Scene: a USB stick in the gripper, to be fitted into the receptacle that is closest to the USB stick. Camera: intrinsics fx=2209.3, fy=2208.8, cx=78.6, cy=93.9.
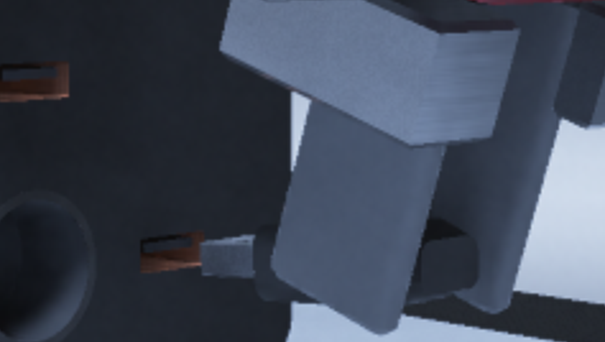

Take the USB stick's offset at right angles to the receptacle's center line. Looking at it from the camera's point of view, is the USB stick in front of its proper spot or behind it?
behind
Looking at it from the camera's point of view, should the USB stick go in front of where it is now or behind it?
front
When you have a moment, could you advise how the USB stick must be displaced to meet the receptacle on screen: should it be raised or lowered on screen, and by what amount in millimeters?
Lowered, 0.8 mm
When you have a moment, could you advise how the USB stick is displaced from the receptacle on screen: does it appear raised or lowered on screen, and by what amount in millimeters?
Raised, 0.8 mm
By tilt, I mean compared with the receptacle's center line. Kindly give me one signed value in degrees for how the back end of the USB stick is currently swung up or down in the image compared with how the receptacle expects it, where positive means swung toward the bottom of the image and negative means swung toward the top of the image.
-4°
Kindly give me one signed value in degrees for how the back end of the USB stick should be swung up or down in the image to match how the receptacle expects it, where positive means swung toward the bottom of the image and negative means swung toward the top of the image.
+4°
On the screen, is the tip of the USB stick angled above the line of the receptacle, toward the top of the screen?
No
